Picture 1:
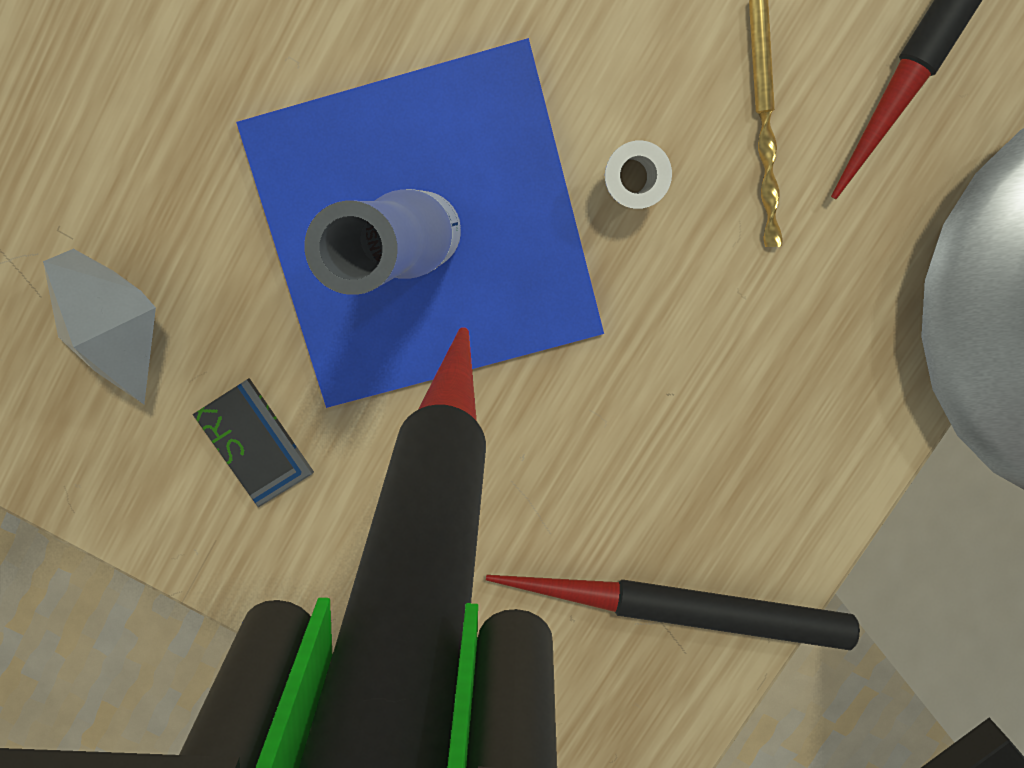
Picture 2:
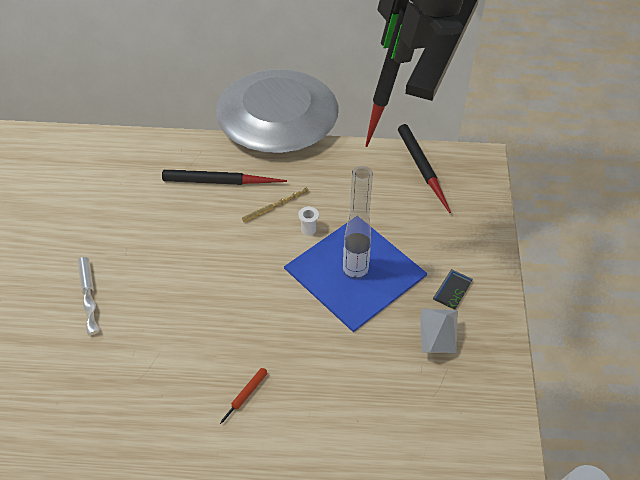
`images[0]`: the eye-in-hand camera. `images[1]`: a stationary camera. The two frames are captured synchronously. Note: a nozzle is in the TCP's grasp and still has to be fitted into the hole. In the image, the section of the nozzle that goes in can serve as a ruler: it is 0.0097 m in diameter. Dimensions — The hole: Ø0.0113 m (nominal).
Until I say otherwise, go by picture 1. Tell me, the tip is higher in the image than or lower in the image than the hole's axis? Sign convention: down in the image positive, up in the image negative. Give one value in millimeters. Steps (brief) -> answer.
Tip at [463, 332], hole at [350, 248]
Gap along the axis ≈ 5.7 mm
Pushed straight in, it lands at [465, 328]
Its miss has a component of 80.2 px down in the image
Scale that way ≈ 5.56 px/mm
Offset = 80.2 / 5.56 = 14.4 mm
Answer: 14.4
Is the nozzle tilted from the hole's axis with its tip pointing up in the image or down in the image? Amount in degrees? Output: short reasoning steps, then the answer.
Tip at [463, 332]
50 mm back along its center line: [437, 464]
If it were straight, that would be at [438, 385]
The difference has a component of 80.7 px down in the image
At about 7.76 px/mm, that's 80.7 / 7.76 = 10.4 mm
Its rear end leans asin(10.4 / 50) = 12° that way, so its tip points up in the image
Answer: 12° up
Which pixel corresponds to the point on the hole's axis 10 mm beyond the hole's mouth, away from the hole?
[340, 250]
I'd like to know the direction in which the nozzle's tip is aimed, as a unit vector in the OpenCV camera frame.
[0.02, -0.39, 0.92]
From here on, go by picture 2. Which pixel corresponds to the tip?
[366, 146]
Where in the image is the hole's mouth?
[362, 173]
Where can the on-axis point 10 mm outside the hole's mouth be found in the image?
[363, 164]
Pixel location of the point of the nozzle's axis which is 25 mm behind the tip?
[374, 121]
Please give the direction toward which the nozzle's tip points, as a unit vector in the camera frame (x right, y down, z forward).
[-0.20, 0.68, 0.70]
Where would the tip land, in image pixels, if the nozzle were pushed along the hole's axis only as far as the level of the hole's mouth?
[366, 151]
